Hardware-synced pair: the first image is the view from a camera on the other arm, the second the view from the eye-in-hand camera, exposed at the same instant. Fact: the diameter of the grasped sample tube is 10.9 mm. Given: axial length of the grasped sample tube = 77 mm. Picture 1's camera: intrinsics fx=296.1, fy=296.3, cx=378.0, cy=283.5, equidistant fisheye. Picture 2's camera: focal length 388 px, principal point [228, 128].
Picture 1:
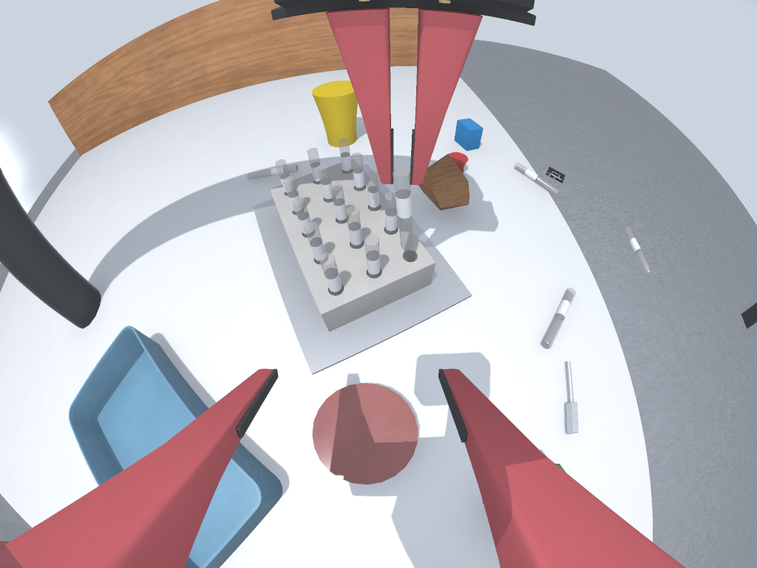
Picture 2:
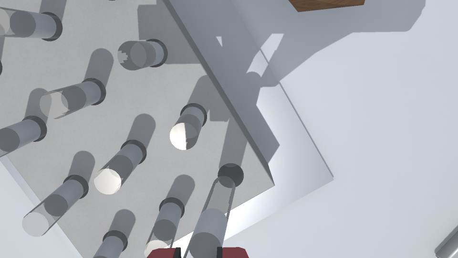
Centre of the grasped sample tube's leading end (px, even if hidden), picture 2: [224, 186]
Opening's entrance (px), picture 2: [230, 175]
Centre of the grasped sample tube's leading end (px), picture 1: [407, 245]
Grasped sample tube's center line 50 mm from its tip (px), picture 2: [208, 236]
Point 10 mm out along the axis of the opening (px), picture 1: [410, 249]
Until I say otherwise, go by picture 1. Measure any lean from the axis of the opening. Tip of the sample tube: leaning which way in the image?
Right
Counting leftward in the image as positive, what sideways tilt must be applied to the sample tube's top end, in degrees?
-5.6°
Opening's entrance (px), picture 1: [410, 256]
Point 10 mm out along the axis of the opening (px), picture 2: [230, 182]
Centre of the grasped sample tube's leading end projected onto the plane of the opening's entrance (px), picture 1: [406, 256]
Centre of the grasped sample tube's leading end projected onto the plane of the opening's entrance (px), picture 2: [224, 176]
